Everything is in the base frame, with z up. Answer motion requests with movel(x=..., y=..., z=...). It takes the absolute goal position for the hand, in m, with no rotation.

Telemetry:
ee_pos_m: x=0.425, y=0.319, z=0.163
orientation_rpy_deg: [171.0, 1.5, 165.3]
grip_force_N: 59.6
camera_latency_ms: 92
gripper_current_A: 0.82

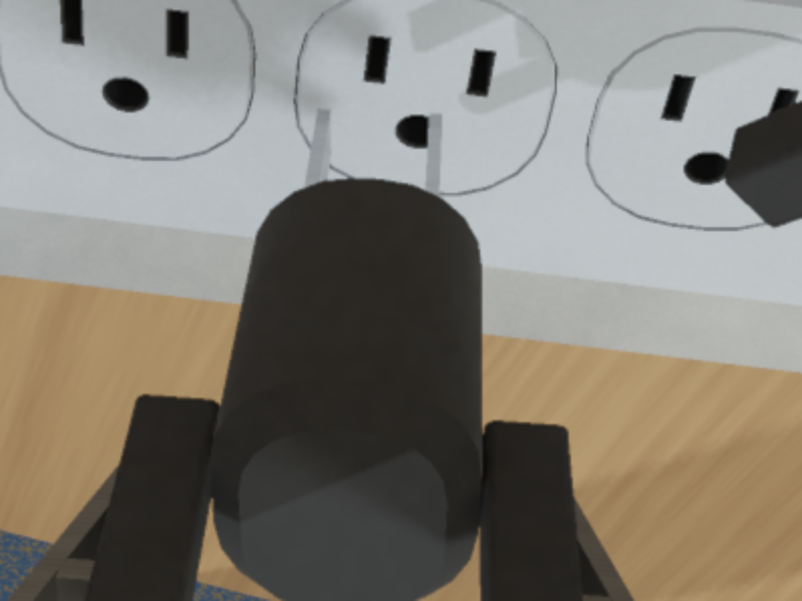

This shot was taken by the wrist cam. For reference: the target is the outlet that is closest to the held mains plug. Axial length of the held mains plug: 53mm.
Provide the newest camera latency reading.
92 ms
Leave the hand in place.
movel(x=0.425, y=0.319, z=0.163)
